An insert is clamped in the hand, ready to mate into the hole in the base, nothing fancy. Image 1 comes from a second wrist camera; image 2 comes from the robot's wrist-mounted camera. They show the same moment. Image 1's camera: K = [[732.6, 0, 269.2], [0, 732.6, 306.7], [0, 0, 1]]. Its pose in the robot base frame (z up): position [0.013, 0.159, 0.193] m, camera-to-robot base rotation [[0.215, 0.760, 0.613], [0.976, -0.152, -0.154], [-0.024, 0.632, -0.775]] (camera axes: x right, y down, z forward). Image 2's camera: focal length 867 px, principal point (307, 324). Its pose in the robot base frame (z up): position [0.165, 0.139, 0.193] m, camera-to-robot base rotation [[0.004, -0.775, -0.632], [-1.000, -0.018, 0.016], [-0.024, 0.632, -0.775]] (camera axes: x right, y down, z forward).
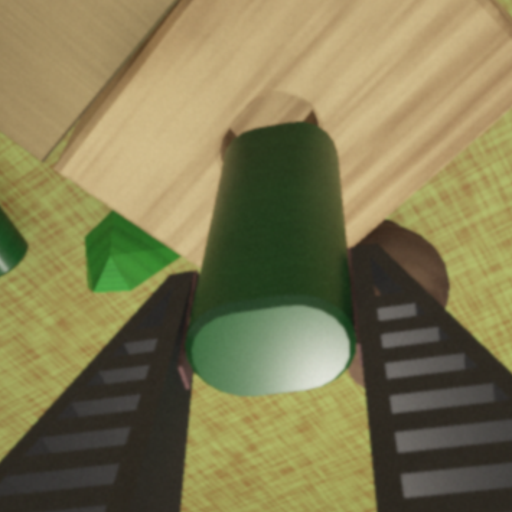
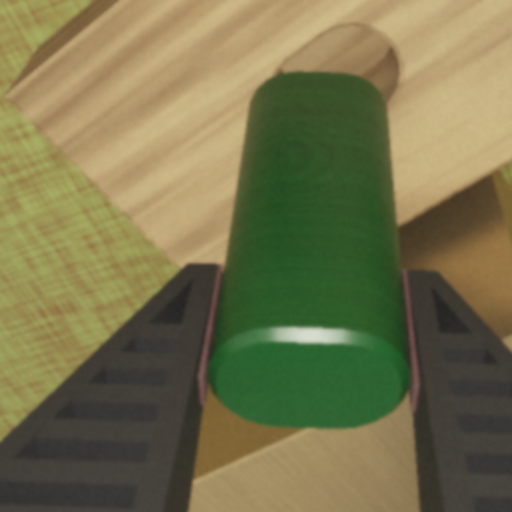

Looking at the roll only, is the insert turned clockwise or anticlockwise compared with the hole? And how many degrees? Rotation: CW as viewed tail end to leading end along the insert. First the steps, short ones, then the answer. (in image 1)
Across its leading end, its midline runs from (230, 169) to (332, 152)
Matched to the hole, that would run from (247, 196) to (316, 124)
So it's rolled about 38° clockwise
Answer: 38 degrees clockwise
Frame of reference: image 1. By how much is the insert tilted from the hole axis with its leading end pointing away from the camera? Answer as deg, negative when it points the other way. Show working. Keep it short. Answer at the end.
If it were straight, the insert would be seen about 28° from end-on
It's seen about 24° from end-on
Its tail end leans 28 - 24 = 4° nearer to the camera, so its leading end points further from the camera
Answer: +4
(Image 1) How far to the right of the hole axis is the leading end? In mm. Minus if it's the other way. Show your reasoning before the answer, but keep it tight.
Leading end at (280, 161), hole at (269, 144)
Gap along the axis ≈ 11.3 mm
Pushed straight in, it lands at (281, 139)
Its miss has a component of 12.1 px to the right
Scale that way ≈ 4.09 px/mm
Offset = 12.1 / 4.09 = 3.0 mm
Answer: +3.0
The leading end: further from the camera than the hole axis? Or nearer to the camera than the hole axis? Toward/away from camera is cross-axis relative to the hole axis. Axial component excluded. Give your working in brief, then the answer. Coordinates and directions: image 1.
Image 1: leading end at (280, 161), hole at (269, 144)
Image 2: leading end at (318, 115), hole at (335, 87)
Let g be the gap along the axis, d the offset away from image 1's camera, and s the offset to the right in image 1
s ≈ 3.0 mm
In image 1 it looks 3.8 mm out along the axis: 0.45 g + 0.89 d - 0.02 s = 3.8
In image 2 it looks 5.1 mm out along the axis: 0.4 g - 0.88 d - 0.25 s = 5.1
Solving: g = 11.4 mm, d = -1.4 mm
Answer: Nearer
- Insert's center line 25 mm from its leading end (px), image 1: (277, 212)
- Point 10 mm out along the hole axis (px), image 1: (267, 163)
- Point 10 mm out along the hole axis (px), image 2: (335, 109)
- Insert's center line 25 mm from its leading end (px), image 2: (315, 189)
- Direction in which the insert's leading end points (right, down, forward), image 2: [0.03, -0.68, 0.73]
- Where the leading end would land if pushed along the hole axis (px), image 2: (318, 89)
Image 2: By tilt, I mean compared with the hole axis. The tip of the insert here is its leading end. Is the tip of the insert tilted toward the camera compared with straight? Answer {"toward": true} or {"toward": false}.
{"toward": true}
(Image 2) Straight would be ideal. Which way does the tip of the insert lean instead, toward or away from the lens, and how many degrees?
Toward the lens, 4°
